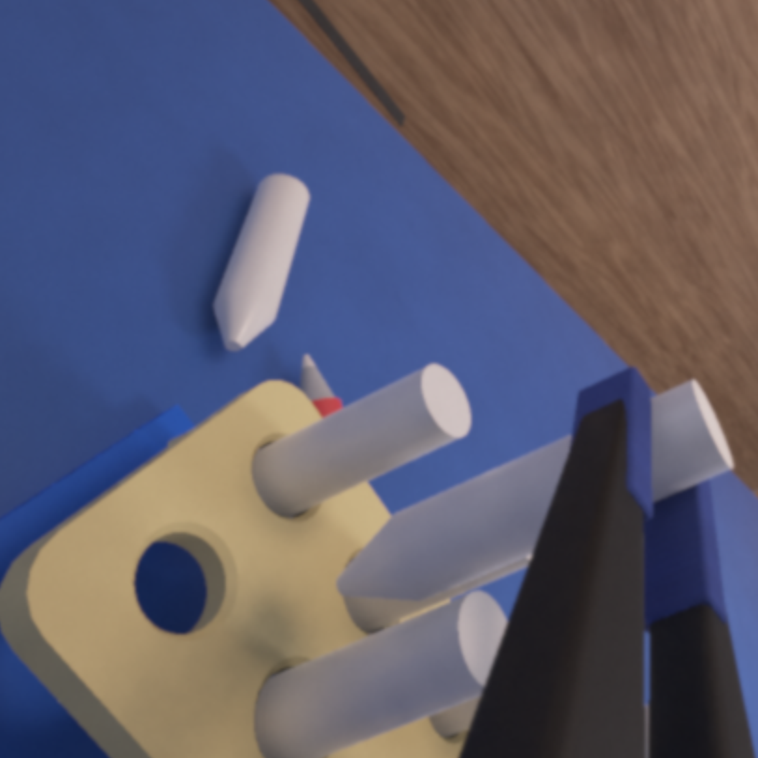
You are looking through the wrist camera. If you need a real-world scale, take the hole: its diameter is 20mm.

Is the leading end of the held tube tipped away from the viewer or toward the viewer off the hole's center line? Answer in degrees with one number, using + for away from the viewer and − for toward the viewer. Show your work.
Leading end at [343, 585]
50 mm back along its center line: [554, 492]
If it were straight, that would be at [548, 495]
The difference has a component of 6.8 px away from the viewer
At about 2.09 px/mm, that's 6.8 / 2.09 = 3.3 mm
Its tail end leans asin(3.3 / 50) = 4° that way, so its leading end points toward the viewer
Answer: -4
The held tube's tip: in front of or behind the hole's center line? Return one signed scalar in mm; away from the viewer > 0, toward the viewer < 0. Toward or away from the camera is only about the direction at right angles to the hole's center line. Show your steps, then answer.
Leading end at [343, 585], hole at [188, 578]
Gap along the axis ≈ 20.3 mm
Pushed straight in, it lands at [267, 619]
Its miss has a component of 62.1 px away from the viewer
Scale that way ≈ 4.22 px/mm
Offset = 62.1 / 4.22 = 14.7 mm
Answer: 14.7
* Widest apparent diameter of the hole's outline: 103 px
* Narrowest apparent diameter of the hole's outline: 91 px
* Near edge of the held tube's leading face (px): [337, 588]
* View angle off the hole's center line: 43°
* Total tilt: 4°
